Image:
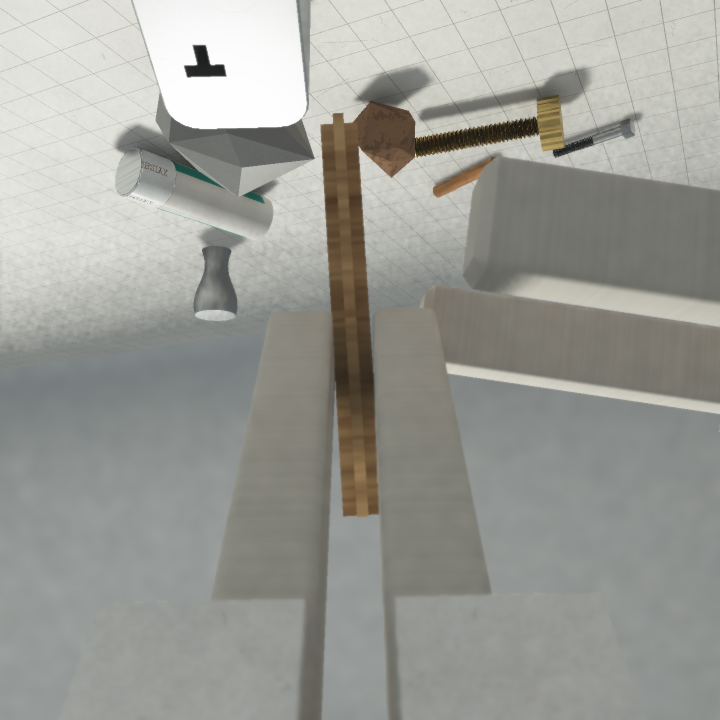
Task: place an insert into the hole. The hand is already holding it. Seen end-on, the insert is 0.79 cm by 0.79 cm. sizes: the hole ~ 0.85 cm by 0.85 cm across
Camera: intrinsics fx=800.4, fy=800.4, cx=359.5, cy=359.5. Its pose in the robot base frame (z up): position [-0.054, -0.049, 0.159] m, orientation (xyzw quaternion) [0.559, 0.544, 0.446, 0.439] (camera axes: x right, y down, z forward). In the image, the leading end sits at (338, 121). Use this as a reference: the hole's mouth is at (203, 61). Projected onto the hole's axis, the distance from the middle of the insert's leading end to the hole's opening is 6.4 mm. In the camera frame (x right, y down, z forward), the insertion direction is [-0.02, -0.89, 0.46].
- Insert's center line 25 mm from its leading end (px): (345, 235)
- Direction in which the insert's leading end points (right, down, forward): [-0.06, -0.99, 0.13]
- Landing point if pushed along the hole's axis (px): (338, 98)
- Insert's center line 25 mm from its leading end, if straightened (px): (339, 216)
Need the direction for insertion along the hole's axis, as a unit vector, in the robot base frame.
[0.25, 0.00, -0.97]
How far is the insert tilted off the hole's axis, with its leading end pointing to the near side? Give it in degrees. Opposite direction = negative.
19
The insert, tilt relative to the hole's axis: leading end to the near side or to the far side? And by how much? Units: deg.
19 deg to the near side
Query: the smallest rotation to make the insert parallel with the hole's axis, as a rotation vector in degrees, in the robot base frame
[2, -20, 1]
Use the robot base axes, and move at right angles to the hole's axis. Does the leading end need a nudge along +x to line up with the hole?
No
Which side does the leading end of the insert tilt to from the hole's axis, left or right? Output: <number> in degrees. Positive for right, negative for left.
-5
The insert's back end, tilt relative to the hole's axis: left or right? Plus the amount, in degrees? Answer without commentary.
5 deg right
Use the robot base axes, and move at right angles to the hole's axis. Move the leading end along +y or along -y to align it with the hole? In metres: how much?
0.0271 m -y
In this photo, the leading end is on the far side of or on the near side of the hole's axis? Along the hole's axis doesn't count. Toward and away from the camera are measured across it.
Far side
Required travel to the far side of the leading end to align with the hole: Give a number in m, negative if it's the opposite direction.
-0.0071
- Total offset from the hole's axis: 0.0293 m
